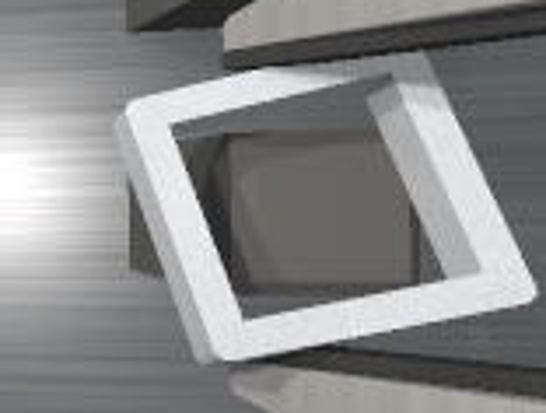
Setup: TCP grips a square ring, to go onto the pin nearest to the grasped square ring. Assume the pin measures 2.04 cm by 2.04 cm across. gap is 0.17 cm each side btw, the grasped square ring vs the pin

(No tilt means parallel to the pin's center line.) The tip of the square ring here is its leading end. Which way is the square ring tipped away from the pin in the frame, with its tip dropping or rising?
dropping
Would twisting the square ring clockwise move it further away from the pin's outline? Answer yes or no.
No
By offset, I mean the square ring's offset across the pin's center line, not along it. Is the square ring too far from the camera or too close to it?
Too close to the camera, by 6.1 mm.
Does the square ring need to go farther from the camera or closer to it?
Farther from the camera, by 6.1 mm.
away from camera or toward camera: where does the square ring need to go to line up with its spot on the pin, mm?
away from camera, 6.1 mm
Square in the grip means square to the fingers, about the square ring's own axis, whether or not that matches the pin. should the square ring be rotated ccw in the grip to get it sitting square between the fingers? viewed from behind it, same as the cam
no
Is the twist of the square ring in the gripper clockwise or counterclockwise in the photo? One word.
counterclockwise
